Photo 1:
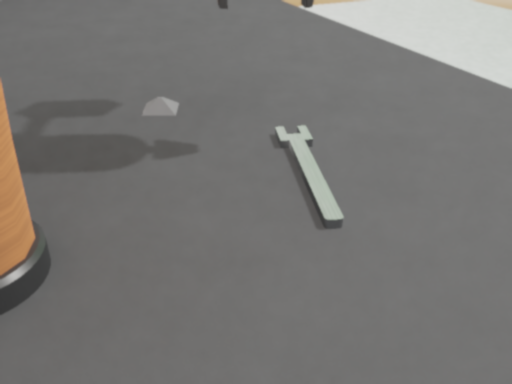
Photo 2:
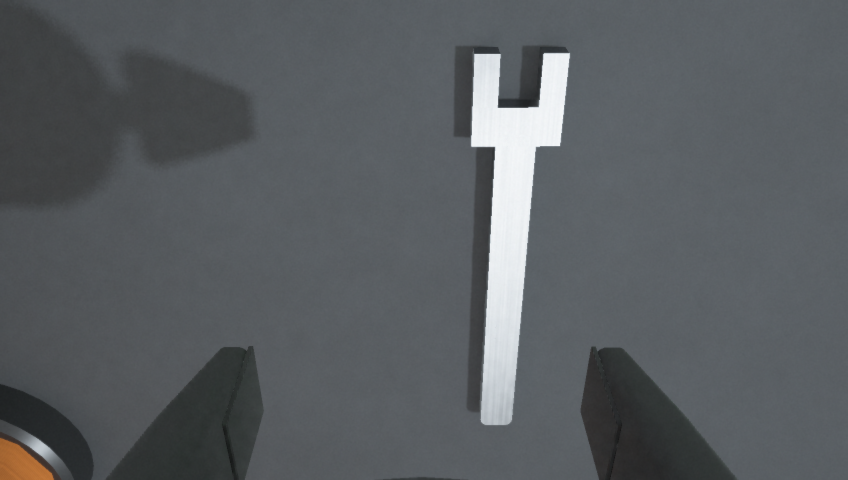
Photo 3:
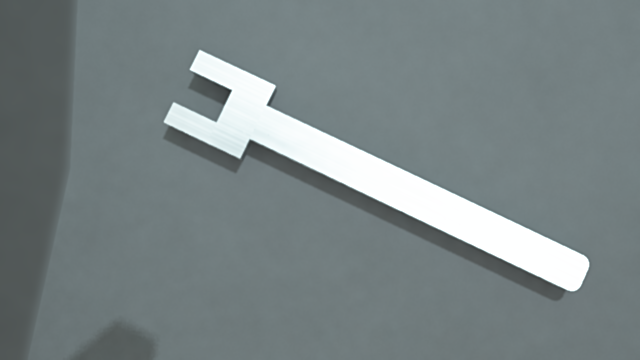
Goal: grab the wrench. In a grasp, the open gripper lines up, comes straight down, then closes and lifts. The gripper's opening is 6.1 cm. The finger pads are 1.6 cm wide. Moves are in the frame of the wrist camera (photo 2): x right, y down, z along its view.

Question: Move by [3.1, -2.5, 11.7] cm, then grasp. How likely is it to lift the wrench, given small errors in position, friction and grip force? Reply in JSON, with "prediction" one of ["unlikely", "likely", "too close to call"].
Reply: {"prediction": "unlikely"}

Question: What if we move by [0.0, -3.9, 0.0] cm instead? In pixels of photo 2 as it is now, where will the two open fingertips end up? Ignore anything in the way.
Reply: [259, 170] and [585, 171]

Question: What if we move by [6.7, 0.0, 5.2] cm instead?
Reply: [560, 338] and [791, 338]

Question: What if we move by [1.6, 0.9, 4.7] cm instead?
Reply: [367, 374] and [604, 374]

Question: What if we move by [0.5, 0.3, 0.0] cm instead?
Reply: [283, 393] and [609, 393]

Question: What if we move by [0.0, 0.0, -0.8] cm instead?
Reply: [247, 389] and [596, 389]

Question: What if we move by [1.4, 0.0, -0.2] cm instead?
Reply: [330, 381] and [661, 381]
